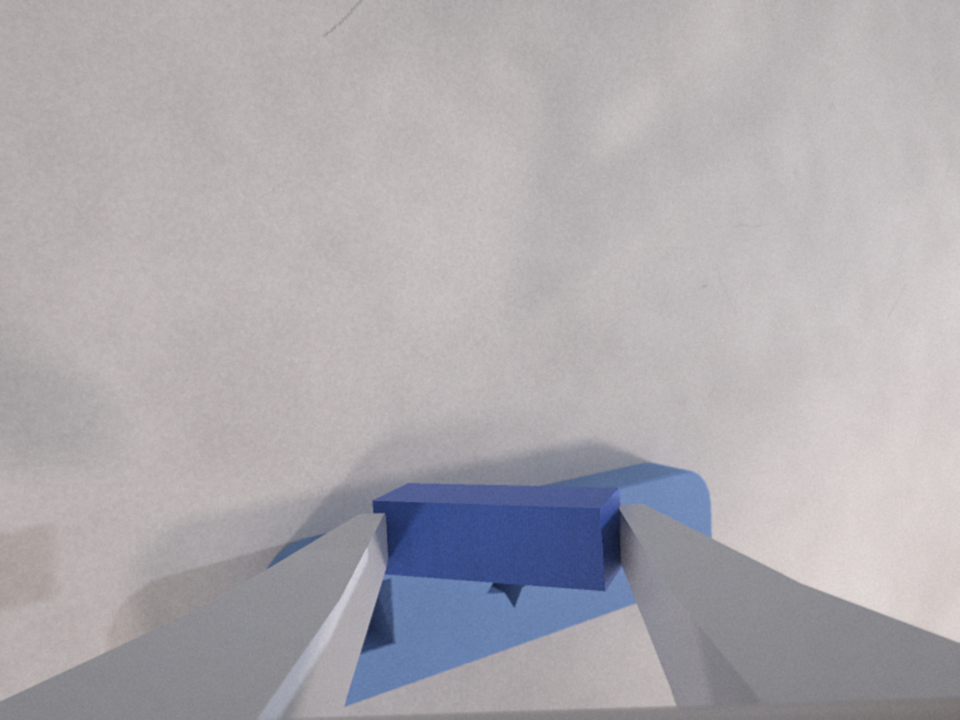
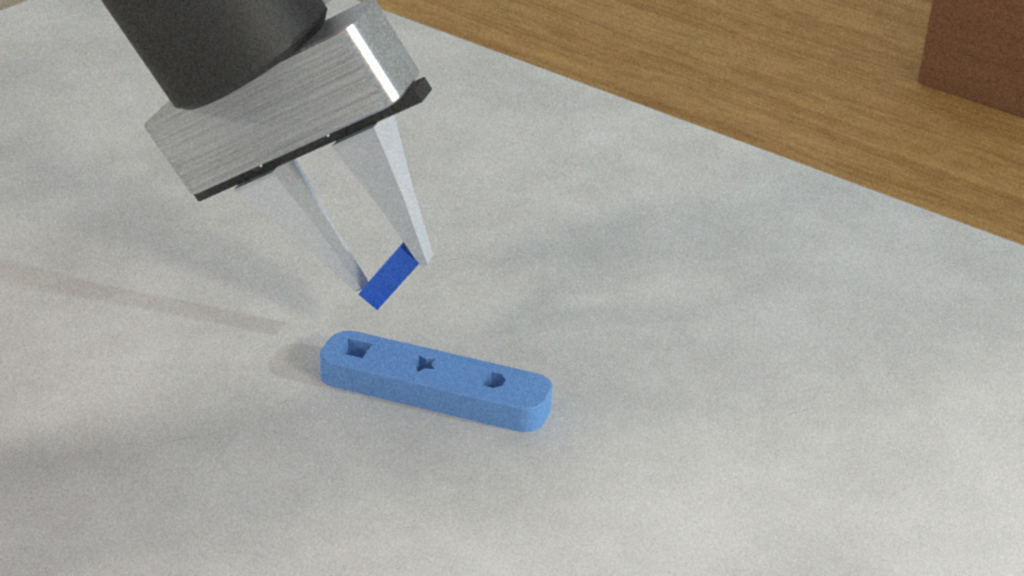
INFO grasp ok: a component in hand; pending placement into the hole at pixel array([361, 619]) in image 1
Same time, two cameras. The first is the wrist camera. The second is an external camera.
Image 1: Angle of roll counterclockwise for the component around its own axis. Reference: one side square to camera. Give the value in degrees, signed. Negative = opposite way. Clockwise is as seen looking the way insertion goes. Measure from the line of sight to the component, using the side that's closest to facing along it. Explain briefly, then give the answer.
Across its tip, its midline runs from [390, 491] to [396, 561]
Square to the camera, that would run from [396, 490] to [391, 563]
So it's rolled about 18° counterclockwise
=> 18
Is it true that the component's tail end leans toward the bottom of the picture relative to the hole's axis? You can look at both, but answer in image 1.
no
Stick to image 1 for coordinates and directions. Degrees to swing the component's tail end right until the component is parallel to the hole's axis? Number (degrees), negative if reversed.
-34
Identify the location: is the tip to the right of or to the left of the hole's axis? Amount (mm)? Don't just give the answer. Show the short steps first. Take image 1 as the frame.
Tip at [393, 526], hole at [361, 619]
Gap along the axis ≈ 13.3 mm
Pushed straight in, it lands at [354, 507]
Its miss has a component of 6.8 px left
Scale that way ≈ 6.11 px/mm
Offset = 6.8 / 6.11 = 1.1 mm
=> 1.1 mm left
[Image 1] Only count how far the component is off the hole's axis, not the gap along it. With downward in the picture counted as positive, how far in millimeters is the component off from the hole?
-17.8 mm
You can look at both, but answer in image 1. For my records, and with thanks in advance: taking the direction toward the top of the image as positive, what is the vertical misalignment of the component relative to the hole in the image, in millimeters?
+17.8 mm
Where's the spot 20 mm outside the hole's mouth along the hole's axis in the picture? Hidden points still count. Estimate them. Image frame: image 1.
[424, 668]
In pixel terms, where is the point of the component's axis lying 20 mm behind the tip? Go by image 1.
[530, 533]
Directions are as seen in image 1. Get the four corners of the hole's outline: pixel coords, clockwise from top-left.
[327, 595], [390, 578], [394, 642], [332, 662]
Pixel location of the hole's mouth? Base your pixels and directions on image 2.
[355, 347]
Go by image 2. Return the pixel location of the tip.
[372, 296]
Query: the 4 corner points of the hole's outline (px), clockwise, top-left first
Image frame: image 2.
[348, 337], [372, 343], [362, 357], [337, 352]
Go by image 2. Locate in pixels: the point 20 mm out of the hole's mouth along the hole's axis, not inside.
[354, 305]
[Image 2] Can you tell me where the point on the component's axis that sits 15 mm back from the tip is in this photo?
[392, 273]
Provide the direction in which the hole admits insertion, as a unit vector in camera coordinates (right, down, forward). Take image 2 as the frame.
[-0.04, 0.84, 0.54]
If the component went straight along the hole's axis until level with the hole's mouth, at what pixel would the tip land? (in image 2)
[372, 324]
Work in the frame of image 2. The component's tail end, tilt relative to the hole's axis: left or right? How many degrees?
32° right
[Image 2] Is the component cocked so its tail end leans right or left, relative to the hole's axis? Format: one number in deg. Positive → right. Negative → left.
32
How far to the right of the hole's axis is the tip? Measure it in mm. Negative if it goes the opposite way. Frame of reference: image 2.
7.0
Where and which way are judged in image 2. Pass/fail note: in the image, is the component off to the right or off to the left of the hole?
Off to the right
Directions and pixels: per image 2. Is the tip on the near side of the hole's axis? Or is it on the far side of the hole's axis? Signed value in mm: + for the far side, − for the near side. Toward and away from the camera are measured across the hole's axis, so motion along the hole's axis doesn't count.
16.4
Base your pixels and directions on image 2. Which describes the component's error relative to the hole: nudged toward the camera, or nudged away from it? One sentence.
It's nudged away from the camera.
